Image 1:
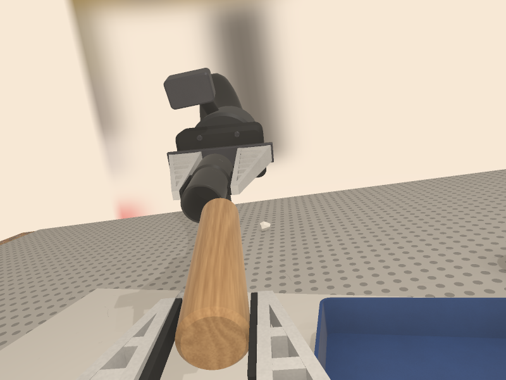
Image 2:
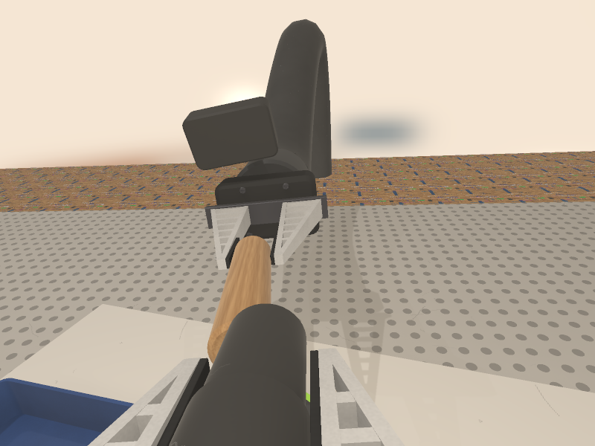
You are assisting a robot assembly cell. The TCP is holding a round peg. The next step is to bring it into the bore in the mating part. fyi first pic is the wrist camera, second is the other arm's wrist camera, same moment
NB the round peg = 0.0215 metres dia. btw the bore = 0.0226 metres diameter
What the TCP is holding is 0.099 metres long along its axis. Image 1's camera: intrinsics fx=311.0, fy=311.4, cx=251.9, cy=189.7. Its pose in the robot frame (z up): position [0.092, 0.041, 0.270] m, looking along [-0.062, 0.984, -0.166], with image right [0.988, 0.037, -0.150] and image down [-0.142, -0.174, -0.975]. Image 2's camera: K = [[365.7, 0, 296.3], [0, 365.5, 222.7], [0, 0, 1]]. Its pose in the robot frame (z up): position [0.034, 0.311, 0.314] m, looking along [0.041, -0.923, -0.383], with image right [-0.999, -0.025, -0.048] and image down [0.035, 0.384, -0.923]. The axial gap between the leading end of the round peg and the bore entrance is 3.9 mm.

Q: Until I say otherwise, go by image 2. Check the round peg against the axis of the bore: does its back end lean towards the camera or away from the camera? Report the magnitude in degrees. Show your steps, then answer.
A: Tip at (239,351)
50 mm back along its center line: (248,287)
If it were straight, that would be at (259,291)
The difference has a component of 1.6 px towards the camera
At about 2.0 px/mm, that's 1.6 / 2.0 = 0.8 mm
Its back end leans asin(0.8 / 50) = 1° that way, so its tip points away from the camera
Answer: towards, 1°
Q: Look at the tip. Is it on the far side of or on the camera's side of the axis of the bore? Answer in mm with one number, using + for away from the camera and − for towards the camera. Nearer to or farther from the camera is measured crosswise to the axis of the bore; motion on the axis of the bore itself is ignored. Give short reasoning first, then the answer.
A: Image 2: tip at (239,351), bore at (266,339)
Image 1: tip at (220,214), bore at (201,204)
Let g be the gap along the axis, d the offset away from image 2's camera, and s the offset to the right in image 2
s ≈ -7.7 mm
In image 2 it looks -5.5 mm out along the axis: 0.51 g - 0.86 d - 0.05 s = -5.5
In image 1 it looks 1.5 mm out along the axis: 0.42 g + 0.57 d + 0.7 s = 1.5
Solving: g = 3.9 mm, d = 9.2 mm
Answer: 9.2
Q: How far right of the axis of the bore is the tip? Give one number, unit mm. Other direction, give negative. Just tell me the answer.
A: -7.7
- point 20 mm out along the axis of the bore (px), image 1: (195,219)
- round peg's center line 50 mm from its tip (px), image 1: (218,256)
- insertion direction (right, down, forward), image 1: [0.01, -0.34, 0.94]
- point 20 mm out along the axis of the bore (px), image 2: (273,311)
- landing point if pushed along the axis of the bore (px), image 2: (236,358)
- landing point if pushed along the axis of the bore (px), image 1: (220,211)
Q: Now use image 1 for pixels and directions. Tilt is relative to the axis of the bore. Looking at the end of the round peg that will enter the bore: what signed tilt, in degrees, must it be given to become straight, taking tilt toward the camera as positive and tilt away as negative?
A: 5°
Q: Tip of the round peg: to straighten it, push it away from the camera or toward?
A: Toward
